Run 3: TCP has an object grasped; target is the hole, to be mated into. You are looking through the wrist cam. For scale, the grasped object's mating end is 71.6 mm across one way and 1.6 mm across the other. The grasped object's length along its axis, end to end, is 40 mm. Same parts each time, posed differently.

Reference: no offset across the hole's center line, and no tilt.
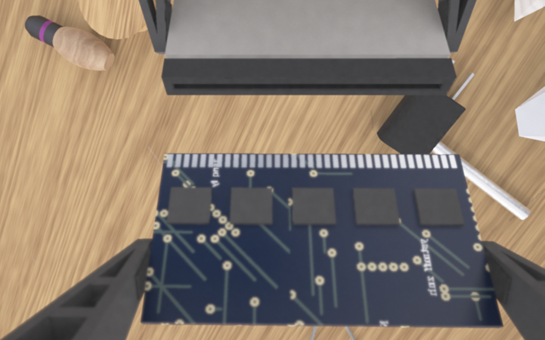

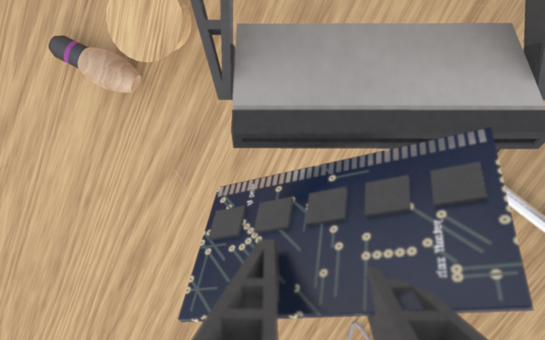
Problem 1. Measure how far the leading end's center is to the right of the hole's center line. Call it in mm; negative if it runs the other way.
-13.9

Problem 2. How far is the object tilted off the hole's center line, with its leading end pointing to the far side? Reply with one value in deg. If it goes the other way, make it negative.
12

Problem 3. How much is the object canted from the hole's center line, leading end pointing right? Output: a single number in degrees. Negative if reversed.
7

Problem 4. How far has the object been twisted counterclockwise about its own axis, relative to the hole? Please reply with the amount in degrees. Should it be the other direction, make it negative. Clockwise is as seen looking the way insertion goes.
30
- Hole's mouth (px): [388, 141]
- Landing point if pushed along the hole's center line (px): [332, 151]
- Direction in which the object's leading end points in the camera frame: [0.18, -0.76, 0.63]

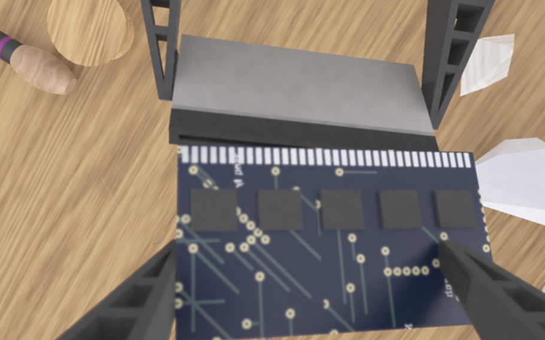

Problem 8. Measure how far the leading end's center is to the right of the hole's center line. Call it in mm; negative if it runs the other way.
6.8

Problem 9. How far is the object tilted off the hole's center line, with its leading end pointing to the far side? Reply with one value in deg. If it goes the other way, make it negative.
-18

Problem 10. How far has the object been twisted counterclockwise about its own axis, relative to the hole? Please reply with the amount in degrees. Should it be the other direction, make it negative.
-1
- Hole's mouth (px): [307, 150]
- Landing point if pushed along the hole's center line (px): [329, 108]
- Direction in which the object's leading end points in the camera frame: [-0.04, -0.96, 0.27]

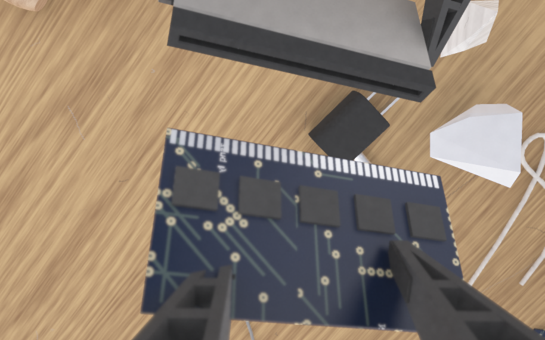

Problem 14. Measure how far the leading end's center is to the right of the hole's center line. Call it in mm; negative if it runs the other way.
0.0

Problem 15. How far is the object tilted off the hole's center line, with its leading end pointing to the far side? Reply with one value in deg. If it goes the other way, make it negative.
0

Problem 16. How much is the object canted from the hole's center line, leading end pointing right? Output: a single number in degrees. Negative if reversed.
0

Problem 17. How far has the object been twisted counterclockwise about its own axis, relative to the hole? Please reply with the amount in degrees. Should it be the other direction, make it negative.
0
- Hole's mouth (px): [309, 68]
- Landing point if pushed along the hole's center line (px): [309, 68]
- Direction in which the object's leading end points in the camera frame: [0.01, -0.87, 0.49]

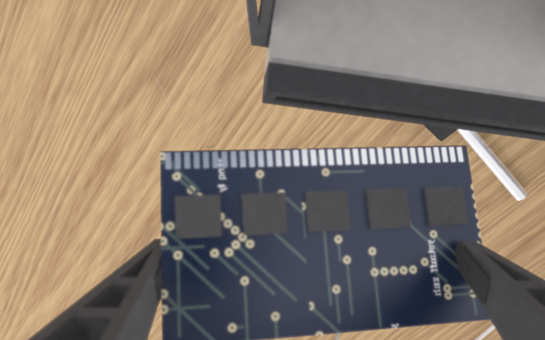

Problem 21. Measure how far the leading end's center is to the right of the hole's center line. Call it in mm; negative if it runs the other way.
-23.1

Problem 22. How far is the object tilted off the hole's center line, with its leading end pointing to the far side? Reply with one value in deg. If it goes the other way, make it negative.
-6

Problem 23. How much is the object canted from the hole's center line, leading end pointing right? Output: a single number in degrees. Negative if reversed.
-7

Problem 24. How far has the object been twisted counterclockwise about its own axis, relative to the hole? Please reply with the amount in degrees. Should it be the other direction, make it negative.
-1
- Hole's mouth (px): [424, 118]
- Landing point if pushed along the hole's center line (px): [322, 107]
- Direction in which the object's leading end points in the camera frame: [-0.06, -0.98, 0.20]

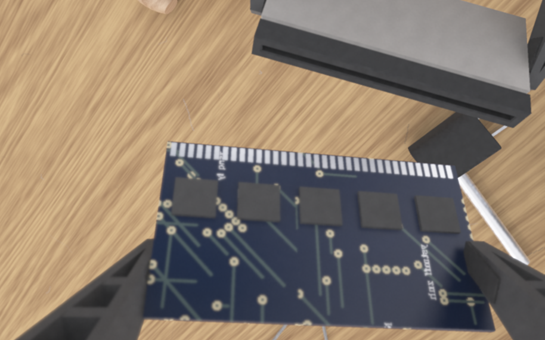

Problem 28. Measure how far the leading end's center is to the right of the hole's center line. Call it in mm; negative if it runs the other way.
-14.6

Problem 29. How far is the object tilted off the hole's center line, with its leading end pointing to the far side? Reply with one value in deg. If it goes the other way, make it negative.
0

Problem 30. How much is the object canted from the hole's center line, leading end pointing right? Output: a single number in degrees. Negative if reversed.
-14

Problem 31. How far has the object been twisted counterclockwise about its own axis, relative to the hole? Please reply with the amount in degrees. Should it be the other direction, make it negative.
-1
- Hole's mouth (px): [387, 83]
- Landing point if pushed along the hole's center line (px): [335, 68]
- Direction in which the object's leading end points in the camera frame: [0.01, -0.87, 0.49]
